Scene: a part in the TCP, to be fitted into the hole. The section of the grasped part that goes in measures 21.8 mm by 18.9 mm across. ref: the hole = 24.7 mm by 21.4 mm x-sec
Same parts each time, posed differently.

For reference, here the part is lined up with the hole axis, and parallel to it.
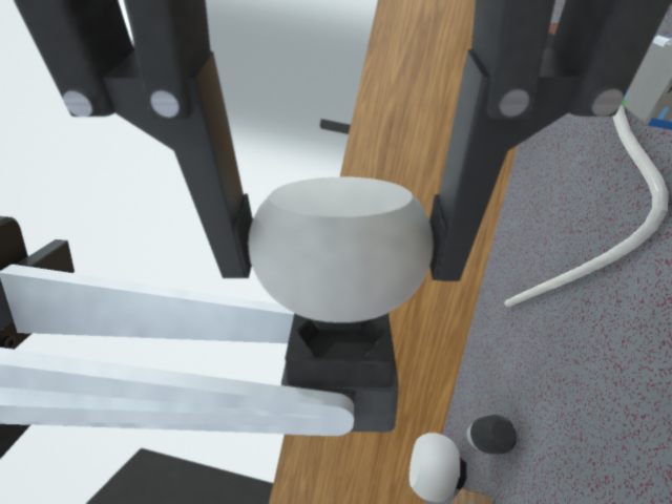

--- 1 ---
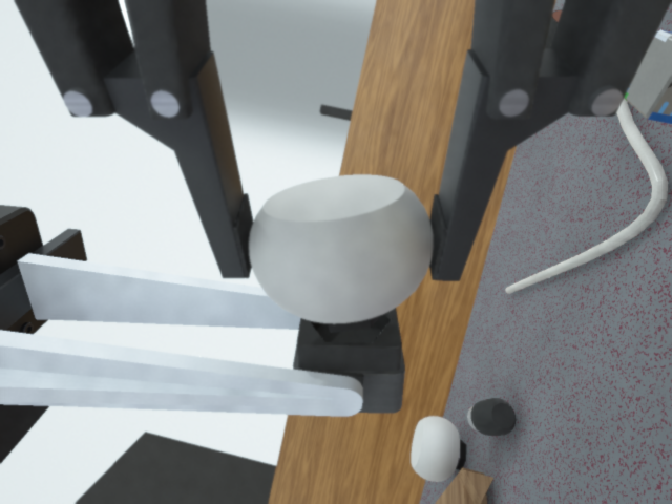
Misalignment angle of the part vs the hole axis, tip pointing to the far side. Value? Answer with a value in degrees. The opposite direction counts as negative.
0
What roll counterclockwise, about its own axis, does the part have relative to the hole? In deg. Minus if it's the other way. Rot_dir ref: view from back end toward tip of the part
0
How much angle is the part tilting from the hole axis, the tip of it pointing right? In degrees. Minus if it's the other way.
8
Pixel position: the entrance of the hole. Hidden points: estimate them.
(349, 317)
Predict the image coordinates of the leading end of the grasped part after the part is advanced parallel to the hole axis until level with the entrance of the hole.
(350, 329)
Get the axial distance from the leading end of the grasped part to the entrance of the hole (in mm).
6.4 mm

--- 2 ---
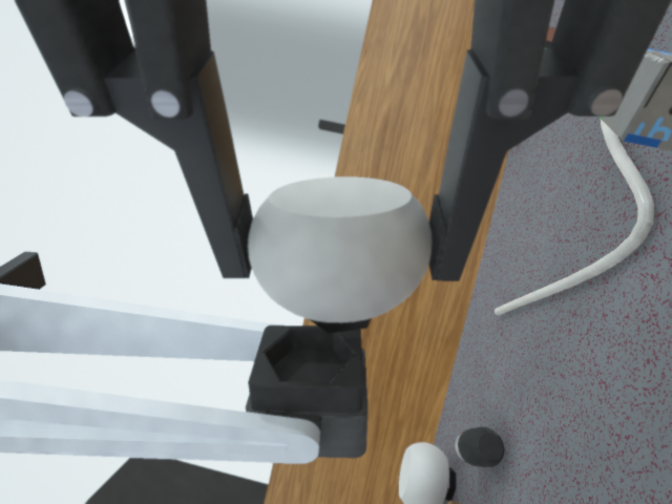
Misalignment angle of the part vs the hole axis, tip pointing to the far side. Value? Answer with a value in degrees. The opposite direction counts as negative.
0
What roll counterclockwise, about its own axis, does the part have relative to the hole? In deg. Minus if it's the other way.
13
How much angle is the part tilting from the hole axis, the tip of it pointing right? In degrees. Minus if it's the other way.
0
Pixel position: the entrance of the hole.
(309, 352)
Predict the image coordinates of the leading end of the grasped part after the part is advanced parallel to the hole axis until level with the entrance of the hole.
(340, 338)
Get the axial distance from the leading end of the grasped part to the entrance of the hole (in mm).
9.2 mm

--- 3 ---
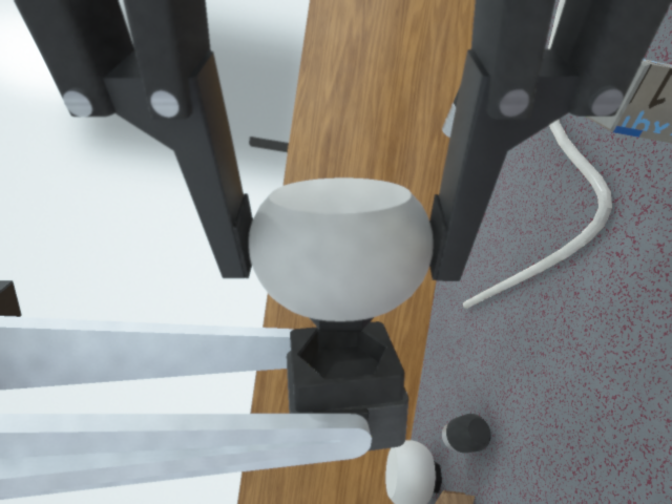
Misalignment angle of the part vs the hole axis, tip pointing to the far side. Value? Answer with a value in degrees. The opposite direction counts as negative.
0
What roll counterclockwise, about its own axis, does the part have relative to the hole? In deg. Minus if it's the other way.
-10
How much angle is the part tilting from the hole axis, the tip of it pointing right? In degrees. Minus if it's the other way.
0
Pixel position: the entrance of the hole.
(343, 349)
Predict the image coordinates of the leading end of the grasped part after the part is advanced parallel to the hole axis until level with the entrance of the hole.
(341, 342)
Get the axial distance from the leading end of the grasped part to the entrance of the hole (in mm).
10.1 mm

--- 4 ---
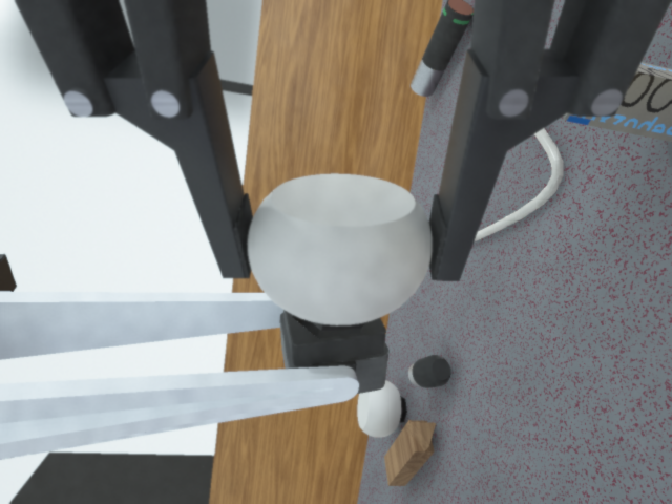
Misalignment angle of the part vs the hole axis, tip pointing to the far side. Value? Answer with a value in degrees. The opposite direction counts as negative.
-1
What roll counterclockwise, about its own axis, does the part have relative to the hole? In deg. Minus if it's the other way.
-3
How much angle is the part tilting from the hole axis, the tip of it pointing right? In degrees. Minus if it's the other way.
-2
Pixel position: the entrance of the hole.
(332, 311)
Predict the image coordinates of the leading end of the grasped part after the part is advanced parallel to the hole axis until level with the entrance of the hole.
(335, 338)
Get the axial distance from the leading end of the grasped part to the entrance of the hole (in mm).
11.2 mm

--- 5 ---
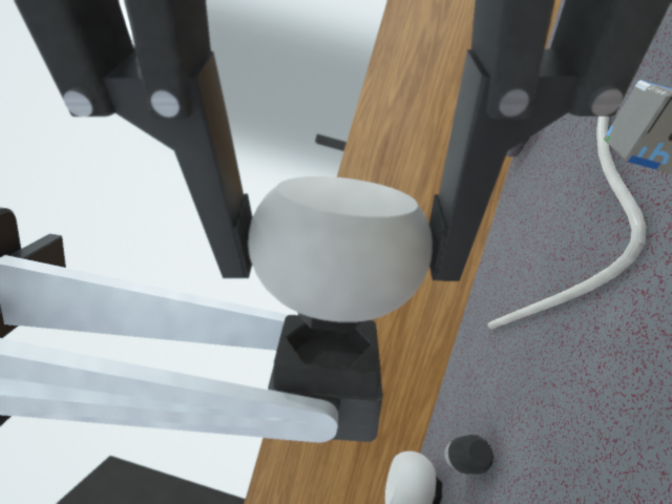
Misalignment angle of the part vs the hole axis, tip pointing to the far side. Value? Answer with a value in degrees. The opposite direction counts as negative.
1
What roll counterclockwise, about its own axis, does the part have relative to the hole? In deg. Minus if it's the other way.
4
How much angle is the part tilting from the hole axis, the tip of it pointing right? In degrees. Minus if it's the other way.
-4
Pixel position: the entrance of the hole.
(329, 340)
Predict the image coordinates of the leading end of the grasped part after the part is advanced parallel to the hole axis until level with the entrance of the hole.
(328, 344)
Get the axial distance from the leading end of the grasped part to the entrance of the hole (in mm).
11.0 mm

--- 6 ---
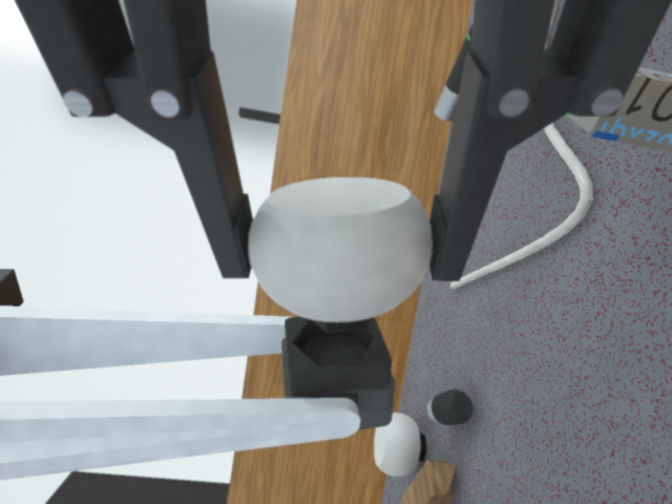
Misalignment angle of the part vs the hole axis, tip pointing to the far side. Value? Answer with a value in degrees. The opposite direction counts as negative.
-3
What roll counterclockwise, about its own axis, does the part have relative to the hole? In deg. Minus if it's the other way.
-3
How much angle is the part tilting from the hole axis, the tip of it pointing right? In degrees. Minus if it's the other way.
2
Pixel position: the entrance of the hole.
(334, 338)
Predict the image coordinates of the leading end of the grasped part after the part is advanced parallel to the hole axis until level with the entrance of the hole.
(342, 345)
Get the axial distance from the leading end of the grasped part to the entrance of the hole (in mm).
12.1 mm

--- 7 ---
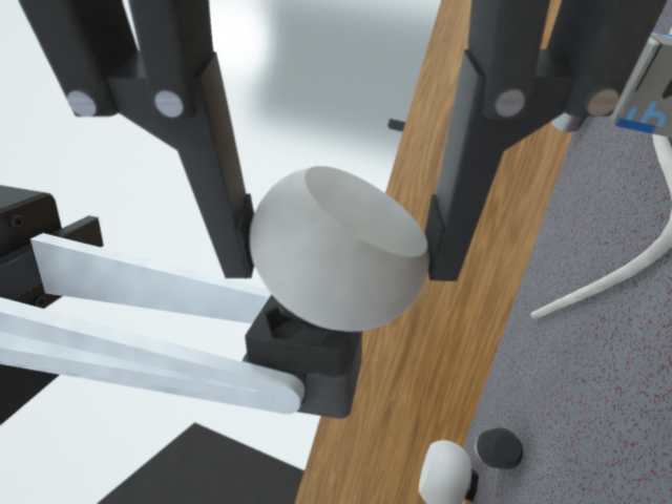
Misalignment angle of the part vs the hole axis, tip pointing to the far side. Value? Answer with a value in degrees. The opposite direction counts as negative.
13
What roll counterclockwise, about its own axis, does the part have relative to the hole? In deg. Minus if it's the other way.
10
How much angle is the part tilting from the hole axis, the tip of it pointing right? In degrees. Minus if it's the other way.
-29
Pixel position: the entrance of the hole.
(304, 317)
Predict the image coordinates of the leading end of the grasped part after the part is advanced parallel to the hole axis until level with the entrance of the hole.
(304, 324)
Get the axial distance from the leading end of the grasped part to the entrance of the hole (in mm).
8.2 mm
